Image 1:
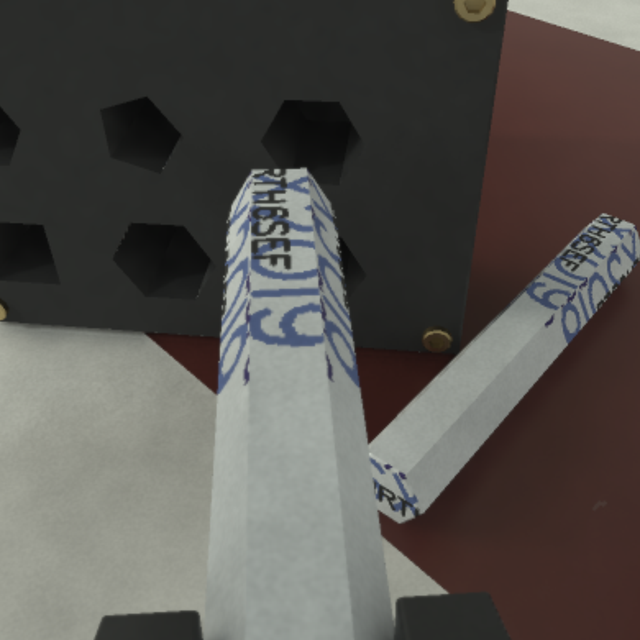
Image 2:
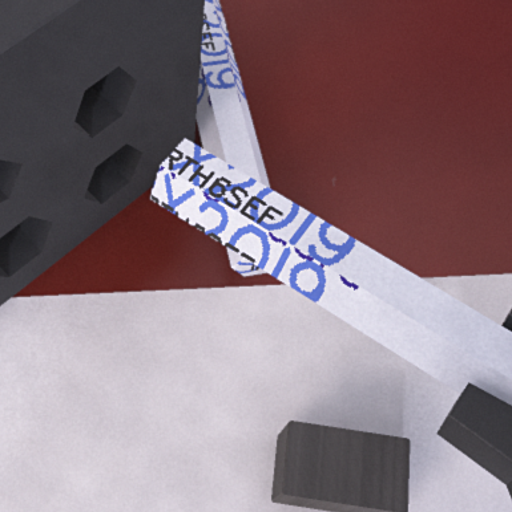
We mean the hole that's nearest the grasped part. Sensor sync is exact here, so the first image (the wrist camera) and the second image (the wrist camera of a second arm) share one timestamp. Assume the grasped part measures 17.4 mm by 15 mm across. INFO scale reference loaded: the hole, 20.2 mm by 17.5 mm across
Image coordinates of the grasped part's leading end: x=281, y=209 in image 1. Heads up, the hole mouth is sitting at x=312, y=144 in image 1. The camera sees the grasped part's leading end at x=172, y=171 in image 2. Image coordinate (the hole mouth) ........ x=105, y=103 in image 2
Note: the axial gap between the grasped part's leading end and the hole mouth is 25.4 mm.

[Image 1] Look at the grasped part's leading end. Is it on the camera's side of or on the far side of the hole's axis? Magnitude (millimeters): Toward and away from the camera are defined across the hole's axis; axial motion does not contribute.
1.2 mm to the camera's side
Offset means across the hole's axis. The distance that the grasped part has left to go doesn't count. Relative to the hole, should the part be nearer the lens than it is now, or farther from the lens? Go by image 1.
Farther
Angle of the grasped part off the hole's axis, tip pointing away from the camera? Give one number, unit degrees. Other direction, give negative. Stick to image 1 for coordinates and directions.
+4.9
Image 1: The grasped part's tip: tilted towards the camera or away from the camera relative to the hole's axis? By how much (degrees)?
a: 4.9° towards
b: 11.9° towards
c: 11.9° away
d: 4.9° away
d
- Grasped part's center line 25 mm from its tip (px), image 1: x=285, y=301
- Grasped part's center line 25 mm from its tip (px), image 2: x=265, y=228
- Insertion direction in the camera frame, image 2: [-0.68, -0.69, 0.26]
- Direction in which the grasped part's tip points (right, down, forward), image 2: [-0.80, -0.55, 0.24]
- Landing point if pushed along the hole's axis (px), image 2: x=98, y=103
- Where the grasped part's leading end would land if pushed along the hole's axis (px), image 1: x=302, y=135
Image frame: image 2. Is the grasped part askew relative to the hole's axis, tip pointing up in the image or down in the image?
Down
